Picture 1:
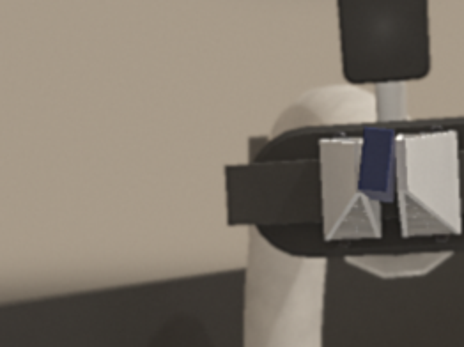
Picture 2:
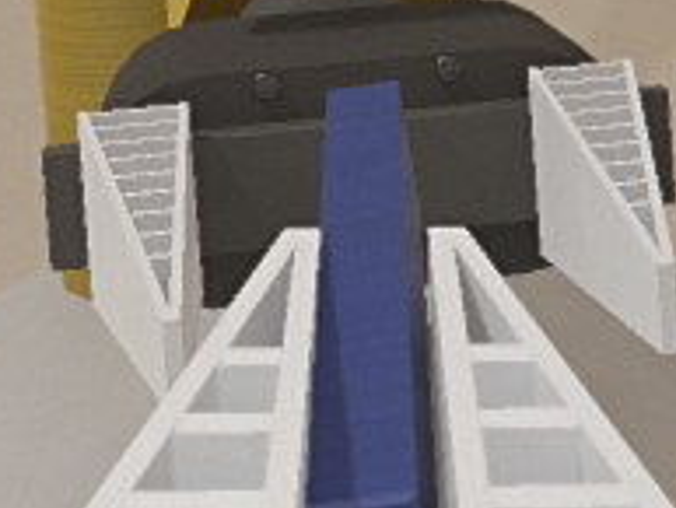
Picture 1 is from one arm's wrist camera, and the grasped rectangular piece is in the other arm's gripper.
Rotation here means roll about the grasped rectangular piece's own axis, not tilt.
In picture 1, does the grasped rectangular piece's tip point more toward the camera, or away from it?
Toward
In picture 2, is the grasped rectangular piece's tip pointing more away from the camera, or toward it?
Away
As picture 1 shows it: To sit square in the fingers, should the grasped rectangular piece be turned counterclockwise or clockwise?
Counterclockwise
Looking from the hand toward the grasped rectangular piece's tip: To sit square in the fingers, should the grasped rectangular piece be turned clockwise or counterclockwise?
Clockwise
